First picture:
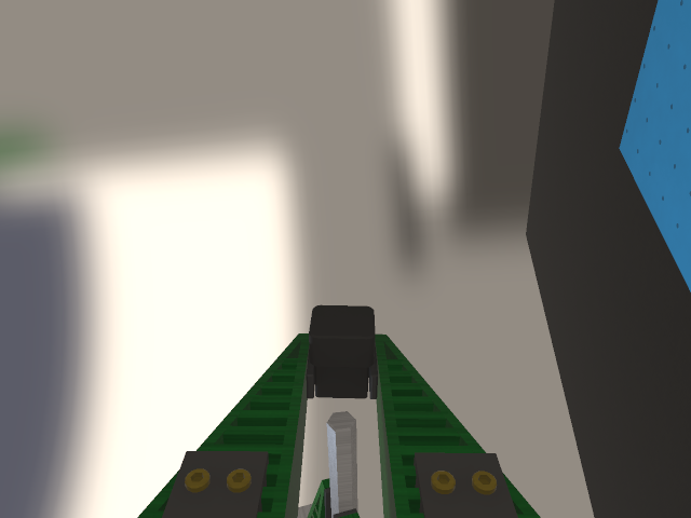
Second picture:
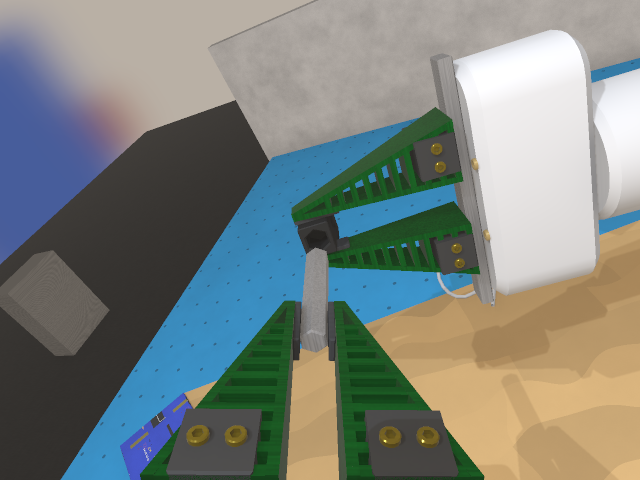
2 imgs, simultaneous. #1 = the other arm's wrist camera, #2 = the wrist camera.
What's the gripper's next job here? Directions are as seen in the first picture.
Roll the held part 8° counterclockwise, as seen from its rear end. Then push it straight in.

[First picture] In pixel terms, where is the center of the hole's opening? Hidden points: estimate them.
(342, 383)

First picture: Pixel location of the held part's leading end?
(341, 420)

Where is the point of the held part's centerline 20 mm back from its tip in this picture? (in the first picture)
(342, 461)

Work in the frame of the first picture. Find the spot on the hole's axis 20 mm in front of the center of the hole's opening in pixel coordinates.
(341, 430)

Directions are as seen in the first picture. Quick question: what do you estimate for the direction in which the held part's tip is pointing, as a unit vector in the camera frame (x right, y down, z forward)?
[-0.02, -0.88, -0.47]

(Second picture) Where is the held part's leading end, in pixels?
(317, 256)

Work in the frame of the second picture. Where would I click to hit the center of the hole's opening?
(317, 241)

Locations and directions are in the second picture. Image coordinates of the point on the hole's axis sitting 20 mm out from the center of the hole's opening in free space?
(317, 262)

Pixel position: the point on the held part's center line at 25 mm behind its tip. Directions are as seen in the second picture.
(315, 290)

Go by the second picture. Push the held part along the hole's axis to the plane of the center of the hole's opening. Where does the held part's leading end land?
(317, 240)

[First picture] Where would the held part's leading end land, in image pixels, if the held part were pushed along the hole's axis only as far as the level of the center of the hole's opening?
(341, 383)

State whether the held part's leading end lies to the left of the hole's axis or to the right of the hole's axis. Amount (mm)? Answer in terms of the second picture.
0.0 mm
